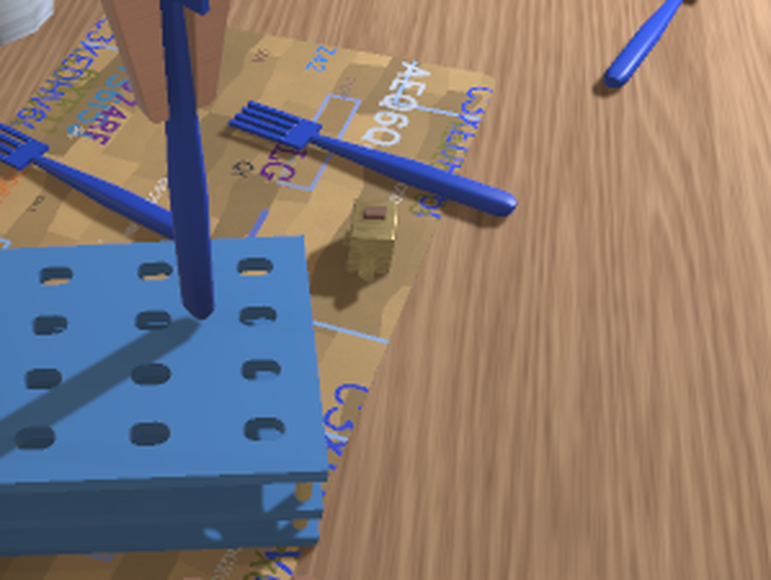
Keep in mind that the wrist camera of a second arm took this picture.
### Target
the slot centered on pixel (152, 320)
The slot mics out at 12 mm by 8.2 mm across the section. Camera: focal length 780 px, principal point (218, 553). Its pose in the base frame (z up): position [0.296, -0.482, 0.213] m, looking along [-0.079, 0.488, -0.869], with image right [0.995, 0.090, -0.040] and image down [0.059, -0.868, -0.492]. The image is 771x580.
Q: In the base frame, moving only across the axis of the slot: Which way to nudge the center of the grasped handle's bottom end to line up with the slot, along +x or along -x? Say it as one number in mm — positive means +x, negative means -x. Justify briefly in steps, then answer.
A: Move right ≈ -14.4 mm, along [0.98, 0.20, 0.00]
Move farther from the camera ≈ 1.1 mm, along [-0.20, 0.98, 0.00]
x: -14.4 × 0.98 + 1.1 × -0.2 = -14.3 mm
=> -14.3

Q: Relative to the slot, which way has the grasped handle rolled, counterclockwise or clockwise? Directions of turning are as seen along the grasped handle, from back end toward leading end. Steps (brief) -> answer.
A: Across its leading end, its midline runs from (194, 317) to (203, 308)
Matched to the slot, that would run from (199, 318) to (198, 306)
So it's rolled about 42° clockwise
=> clockwise

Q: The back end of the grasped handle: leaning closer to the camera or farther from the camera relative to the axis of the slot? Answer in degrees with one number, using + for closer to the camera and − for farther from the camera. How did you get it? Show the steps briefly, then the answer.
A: Leading end at (198, 312)
50 mm back along its center line: (187, 178)
If it were straight, that would be at (186, 160)
The difference has a component of 16.3 px closer to the camera
At about 2.52 px/mm, that's 16.3 / 2.52 = 6.5 mm
Its back end leans asin(6.5 / 50) = 7° that way, so its leading end points farther from the camera
=> 7

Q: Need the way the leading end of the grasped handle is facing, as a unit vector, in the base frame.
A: [-0.02, 0.13, -0.99]

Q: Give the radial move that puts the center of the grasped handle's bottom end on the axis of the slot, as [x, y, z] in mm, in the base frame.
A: [-14.3, -1.8, 0.0]

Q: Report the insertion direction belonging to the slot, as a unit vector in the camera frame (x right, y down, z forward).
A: [0.04, 0.49, 0.87]

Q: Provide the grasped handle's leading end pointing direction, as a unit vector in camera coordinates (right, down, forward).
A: [0.04, 0.38, 0.93]

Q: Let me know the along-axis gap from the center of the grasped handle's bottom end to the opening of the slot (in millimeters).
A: 2.1 mm

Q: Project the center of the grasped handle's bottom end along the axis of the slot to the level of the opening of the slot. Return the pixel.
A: (199, 317)
